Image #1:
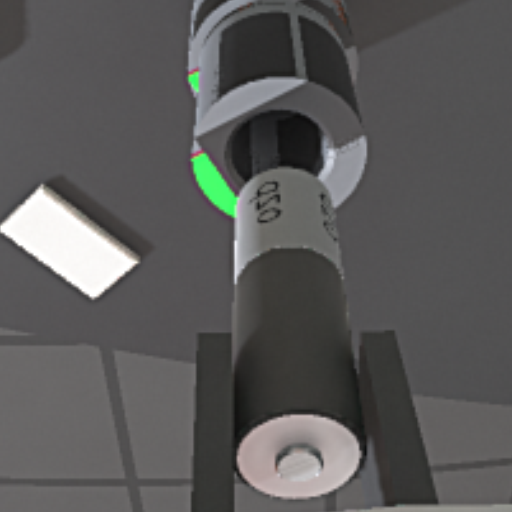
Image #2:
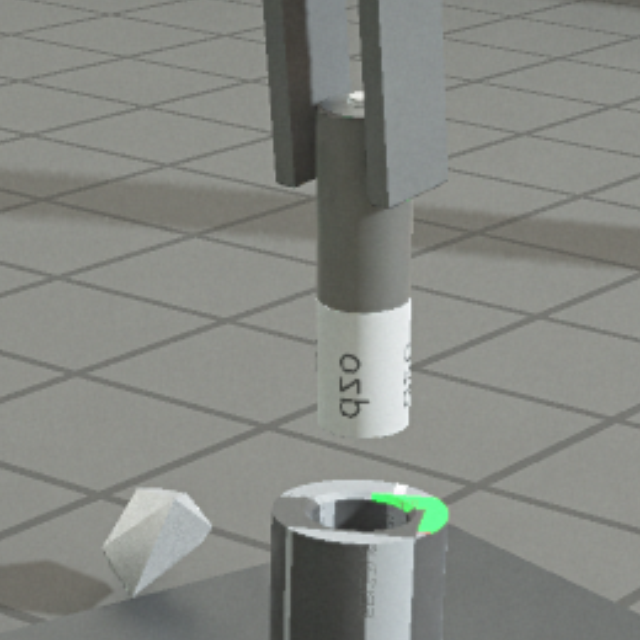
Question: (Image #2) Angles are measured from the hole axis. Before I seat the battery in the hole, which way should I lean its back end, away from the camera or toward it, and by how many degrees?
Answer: Away from the camera, by 3 degrees.
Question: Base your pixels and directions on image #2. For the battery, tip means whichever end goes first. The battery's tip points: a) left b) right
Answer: b
